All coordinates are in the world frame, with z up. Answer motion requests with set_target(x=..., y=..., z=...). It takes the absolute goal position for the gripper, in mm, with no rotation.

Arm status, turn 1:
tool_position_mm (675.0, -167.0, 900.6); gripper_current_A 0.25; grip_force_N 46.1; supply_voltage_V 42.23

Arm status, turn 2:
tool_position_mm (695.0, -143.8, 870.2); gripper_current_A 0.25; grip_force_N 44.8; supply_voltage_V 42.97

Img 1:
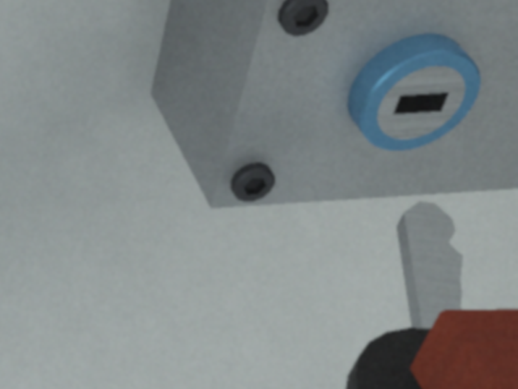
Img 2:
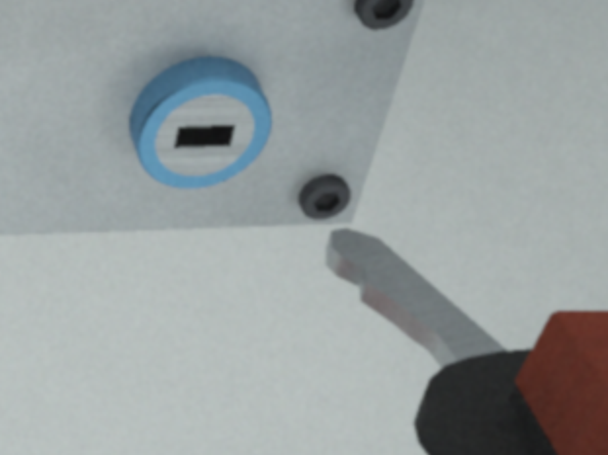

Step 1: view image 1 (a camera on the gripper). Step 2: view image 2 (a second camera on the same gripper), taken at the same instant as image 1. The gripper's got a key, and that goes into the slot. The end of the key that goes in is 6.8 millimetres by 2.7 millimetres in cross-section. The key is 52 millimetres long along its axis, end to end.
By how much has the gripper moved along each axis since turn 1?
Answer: (20.0, 23.2, -30.4)
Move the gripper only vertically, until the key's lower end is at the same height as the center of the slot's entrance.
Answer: set_target(x=695.0, y=-143.8, z=845.3)
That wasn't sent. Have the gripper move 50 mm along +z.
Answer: set_target(x=695.0, y=-143.8, z=920.2)
